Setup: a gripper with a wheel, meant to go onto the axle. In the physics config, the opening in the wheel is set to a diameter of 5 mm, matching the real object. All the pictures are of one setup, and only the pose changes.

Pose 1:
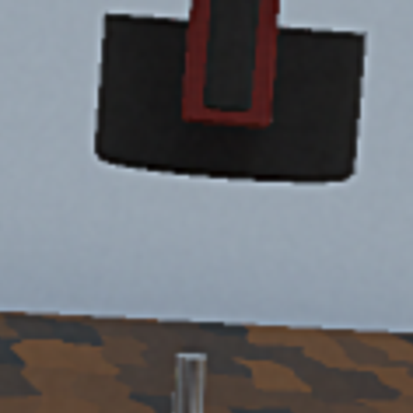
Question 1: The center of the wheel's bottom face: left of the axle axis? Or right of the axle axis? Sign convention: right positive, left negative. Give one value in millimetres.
2.0
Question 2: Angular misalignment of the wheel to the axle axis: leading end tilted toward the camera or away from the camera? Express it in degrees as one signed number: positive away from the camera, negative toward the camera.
0

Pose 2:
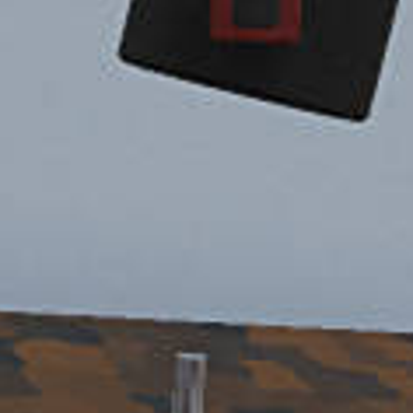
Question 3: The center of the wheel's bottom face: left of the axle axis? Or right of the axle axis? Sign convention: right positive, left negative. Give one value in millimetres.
3.4
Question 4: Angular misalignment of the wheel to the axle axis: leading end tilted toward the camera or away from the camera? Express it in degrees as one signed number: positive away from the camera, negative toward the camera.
-1

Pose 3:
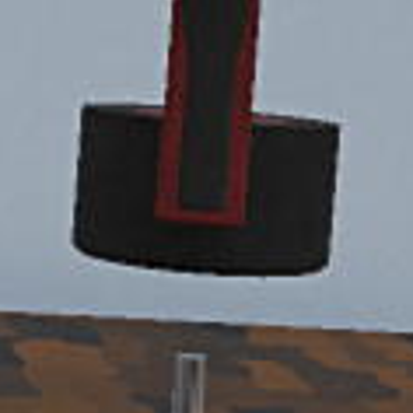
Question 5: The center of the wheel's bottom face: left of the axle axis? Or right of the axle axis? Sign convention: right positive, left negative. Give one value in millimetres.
0.0
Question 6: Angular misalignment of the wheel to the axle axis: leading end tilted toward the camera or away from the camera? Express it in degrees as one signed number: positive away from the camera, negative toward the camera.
0

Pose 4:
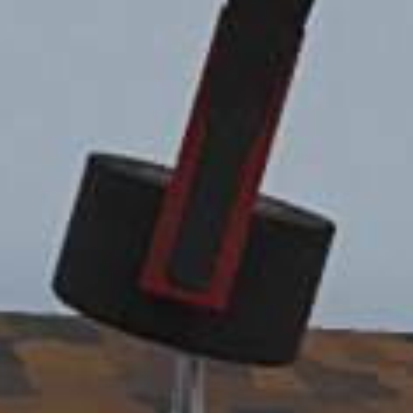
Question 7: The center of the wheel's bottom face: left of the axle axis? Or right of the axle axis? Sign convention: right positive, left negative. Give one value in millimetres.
-2.6
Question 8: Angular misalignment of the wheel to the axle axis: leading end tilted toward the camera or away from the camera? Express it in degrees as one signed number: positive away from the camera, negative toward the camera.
0

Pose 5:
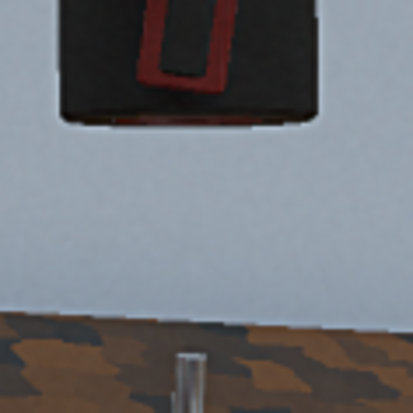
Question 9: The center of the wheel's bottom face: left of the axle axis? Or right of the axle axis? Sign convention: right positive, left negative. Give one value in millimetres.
-2.7
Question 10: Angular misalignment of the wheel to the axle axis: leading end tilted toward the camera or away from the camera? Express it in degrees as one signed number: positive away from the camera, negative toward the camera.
-7
